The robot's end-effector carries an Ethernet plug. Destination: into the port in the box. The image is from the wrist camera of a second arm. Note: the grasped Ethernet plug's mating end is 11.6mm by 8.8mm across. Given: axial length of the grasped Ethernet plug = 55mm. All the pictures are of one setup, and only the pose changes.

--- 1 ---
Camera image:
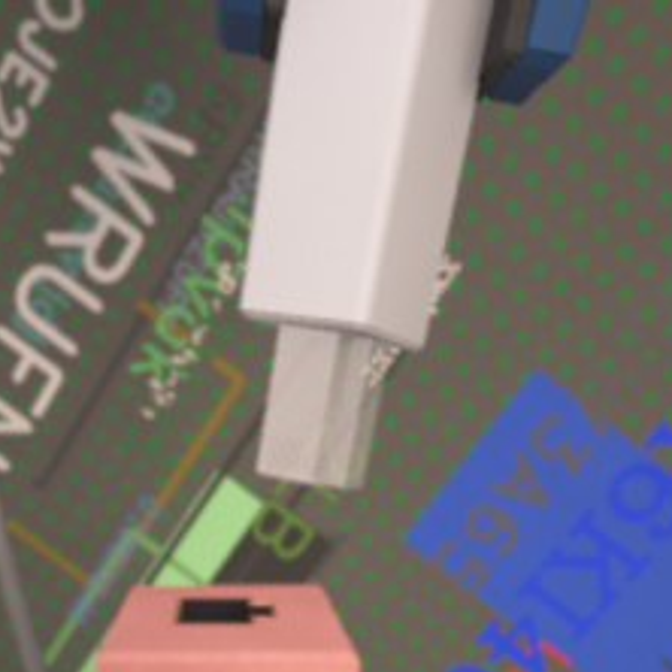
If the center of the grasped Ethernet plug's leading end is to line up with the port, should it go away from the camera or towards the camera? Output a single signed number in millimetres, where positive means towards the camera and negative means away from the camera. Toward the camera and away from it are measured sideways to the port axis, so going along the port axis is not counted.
13.0

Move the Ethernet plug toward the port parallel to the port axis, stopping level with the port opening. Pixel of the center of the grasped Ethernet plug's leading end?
(304, 586)

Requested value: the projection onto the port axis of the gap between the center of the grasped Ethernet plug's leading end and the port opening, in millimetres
11.8 mm

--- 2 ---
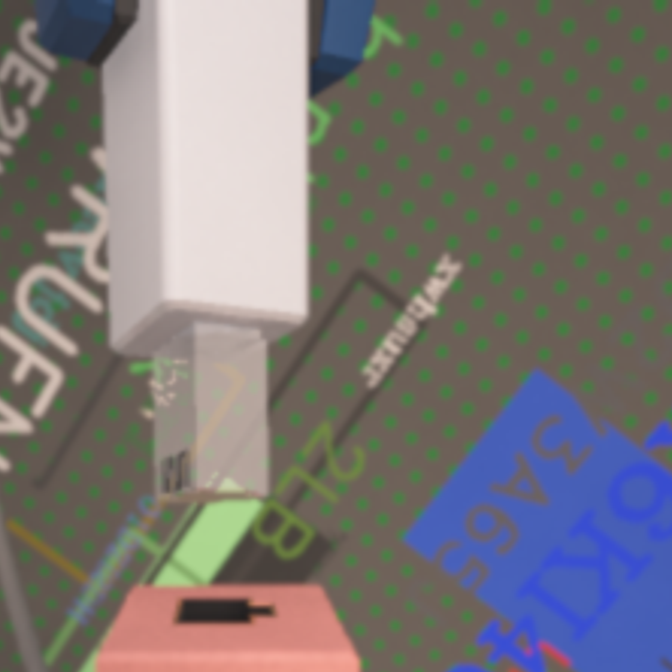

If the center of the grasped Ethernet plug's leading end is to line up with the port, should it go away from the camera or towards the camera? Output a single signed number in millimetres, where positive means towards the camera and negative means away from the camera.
1.8

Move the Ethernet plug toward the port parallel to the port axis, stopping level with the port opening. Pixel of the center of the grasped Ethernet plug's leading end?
(207, 606)

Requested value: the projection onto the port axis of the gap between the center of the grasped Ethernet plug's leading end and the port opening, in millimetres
11.0 mm

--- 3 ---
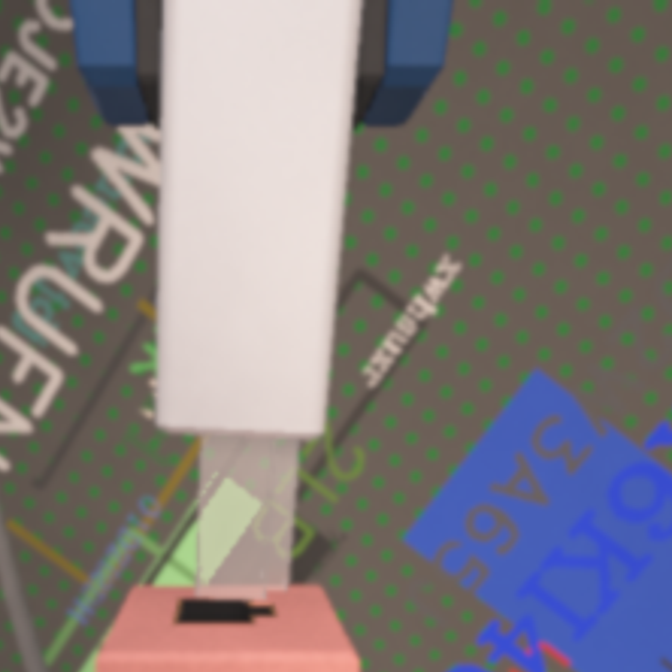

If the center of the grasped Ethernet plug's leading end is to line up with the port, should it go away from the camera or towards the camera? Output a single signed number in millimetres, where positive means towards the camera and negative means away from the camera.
-1.7

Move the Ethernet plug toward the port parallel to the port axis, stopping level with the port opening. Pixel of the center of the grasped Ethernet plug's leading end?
(230, 614)

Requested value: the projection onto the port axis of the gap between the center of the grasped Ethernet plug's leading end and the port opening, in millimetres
3.1 mm

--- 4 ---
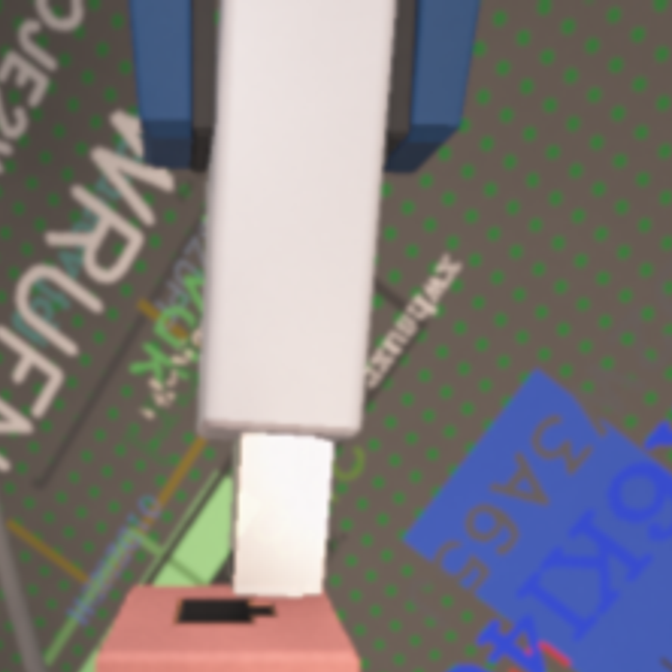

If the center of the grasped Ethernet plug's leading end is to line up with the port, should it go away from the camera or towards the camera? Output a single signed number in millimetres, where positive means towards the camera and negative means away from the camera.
0.7

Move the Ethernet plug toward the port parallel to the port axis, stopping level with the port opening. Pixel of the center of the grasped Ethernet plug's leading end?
(262, 609)

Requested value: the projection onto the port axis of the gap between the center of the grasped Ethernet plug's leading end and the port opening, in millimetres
1.8 mm

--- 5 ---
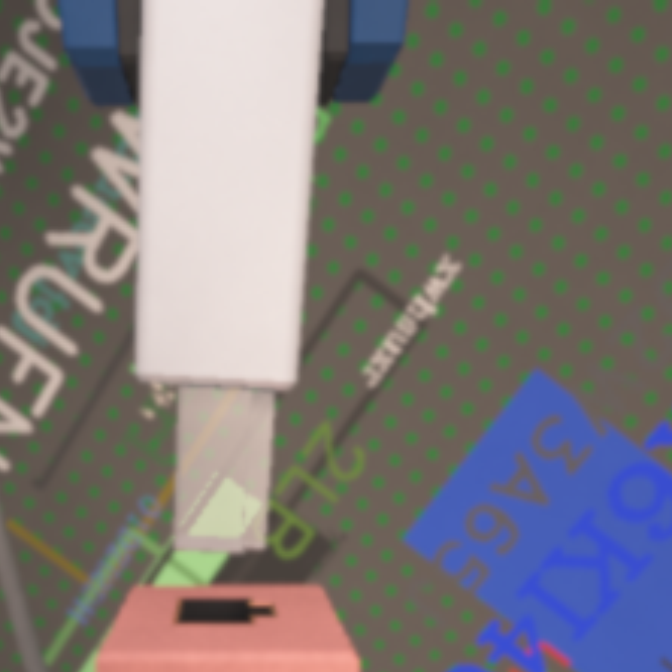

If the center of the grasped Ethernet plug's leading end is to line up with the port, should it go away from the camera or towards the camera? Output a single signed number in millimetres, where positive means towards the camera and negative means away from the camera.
2.1

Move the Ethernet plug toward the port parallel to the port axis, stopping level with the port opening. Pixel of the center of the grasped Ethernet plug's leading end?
(209, 606)

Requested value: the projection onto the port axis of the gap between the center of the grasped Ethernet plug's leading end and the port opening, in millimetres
6.4 mm

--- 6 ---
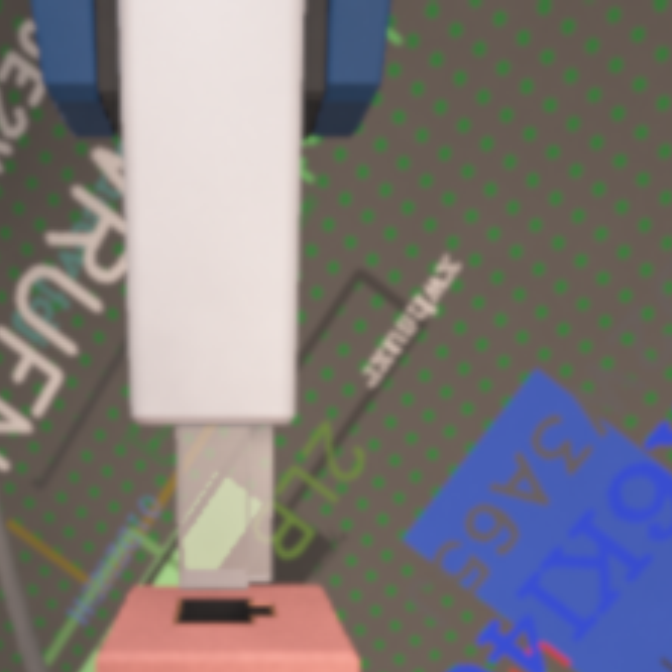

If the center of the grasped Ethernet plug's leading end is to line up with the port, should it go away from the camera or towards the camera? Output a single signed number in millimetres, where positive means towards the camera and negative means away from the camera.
0.0

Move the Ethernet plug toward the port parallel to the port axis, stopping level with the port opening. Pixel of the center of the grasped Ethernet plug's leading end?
(214, 610)

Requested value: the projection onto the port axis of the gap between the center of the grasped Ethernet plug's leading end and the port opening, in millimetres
3.2 mm

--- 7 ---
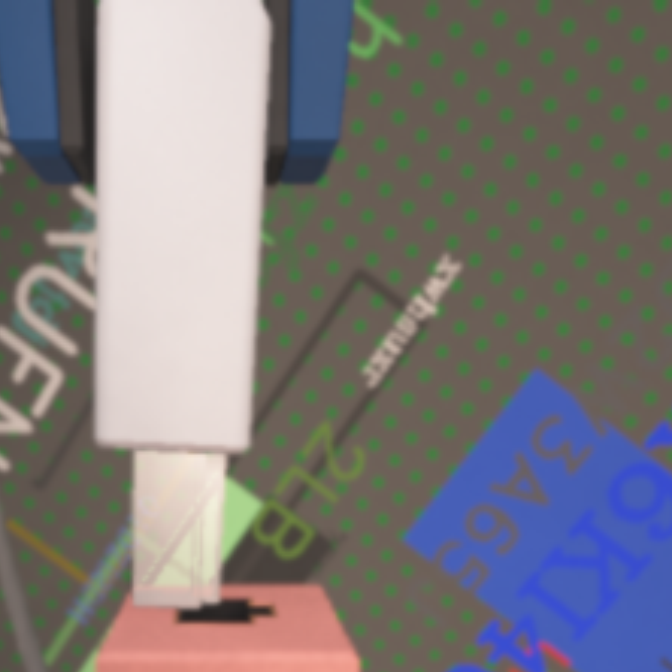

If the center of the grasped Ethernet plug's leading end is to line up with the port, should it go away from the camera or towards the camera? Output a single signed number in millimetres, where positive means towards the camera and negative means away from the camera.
3.4

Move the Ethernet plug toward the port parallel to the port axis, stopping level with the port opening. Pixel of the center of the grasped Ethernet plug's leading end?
(163, 604)

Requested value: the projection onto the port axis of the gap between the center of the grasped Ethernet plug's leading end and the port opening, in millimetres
0.5 mm

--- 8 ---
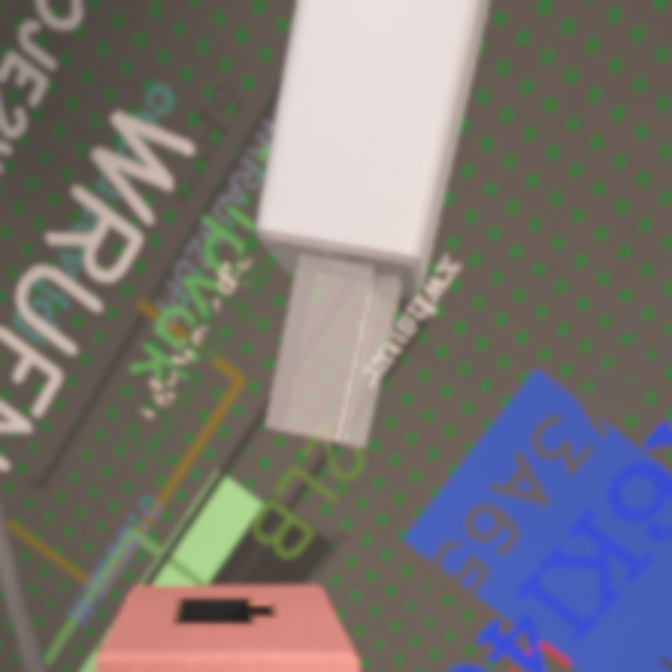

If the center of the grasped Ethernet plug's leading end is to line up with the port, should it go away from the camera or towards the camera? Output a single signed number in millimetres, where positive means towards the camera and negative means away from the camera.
1.6

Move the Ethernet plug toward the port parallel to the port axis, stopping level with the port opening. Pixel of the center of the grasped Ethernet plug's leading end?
(303, 607)

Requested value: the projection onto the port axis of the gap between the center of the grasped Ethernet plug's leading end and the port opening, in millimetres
16.8 mm
